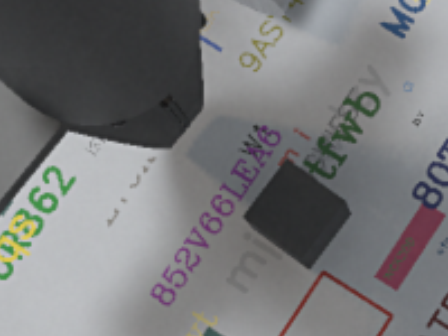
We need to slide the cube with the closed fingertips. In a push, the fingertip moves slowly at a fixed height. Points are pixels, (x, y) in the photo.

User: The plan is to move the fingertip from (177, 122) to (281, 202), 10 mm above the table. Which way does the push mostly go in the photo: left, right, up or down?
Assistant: right

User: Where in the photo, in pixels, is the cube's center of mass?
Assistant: (298, 215)

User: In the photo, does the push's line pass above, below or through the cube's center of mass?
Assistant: Through it

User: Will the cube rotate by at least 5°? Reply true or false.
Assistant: false
